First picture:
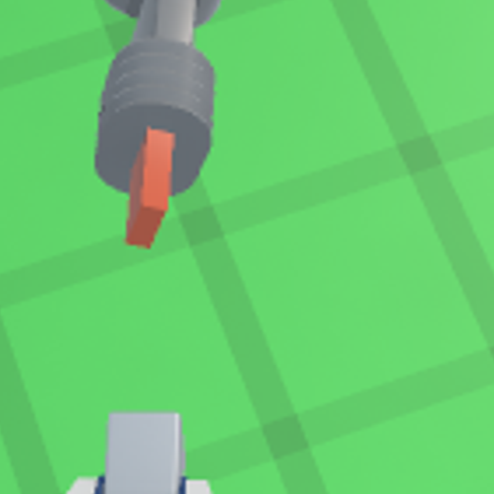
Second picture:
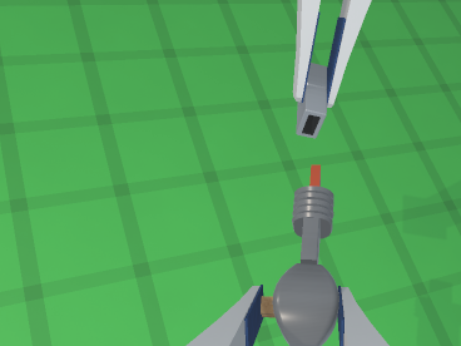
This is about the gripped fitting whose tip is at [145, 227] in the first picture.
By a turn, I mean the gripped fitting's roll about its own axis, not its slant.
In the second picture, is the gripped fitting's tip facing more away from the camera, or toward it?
away

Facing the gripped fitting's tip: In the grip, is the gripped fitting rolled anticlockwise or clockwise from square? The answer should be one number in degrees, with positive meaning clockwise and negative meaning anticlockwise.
0
